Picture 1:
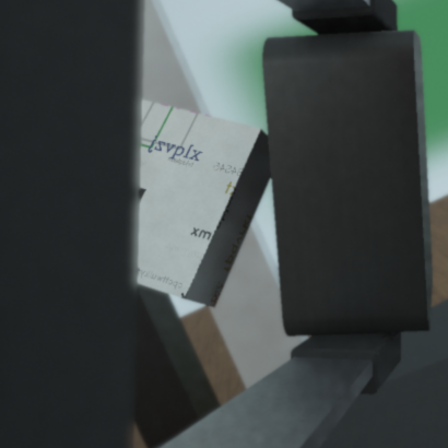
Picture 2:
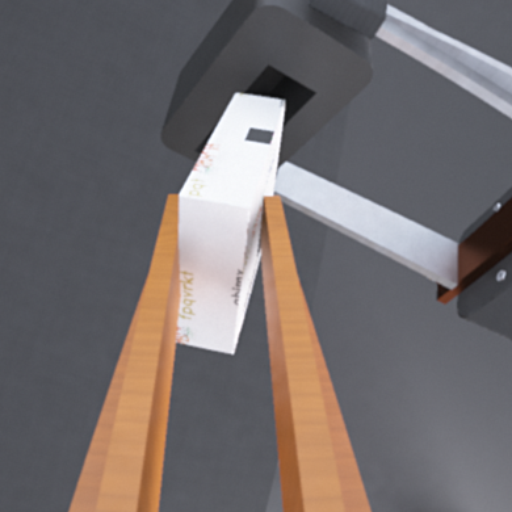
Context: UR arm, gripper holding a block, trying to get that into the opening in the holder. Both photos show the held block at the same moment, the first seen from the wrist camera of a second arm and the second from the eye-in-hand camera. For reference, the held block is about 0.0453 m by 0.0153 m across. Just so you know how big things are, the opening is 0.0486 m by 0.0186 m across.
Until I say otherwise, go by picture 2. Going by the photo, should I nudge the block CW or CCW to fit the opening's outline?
Nudge it 30° CW.

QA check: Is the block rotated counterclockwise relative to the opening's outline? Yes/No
Yes

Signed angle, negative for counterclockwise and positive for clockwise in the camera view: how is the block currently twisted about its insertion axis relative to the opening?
-30°

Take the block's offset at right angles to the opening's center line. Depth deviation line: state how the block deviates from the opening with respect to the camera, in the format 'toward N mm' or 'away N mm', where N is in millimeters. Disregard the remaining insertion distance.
away 2.8 mm

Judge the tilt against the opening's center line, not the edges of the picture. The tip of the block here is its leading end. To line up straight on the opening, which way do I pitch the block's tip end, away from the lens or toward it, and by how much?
Toward the lens, 19°

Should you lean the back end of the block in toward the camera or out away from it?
away

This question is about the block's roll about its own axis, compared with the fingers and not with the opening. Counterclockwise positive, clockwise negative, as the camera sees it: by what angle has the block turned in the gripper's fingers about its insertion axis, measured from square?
-3°

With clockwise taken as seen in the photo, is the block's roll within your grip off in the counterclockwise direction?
No

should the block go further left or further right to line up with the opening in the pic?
further left

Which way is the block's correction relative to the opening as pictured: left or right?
Left

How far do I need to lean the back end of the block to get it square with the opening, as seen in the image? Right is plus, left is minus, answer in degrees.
6°
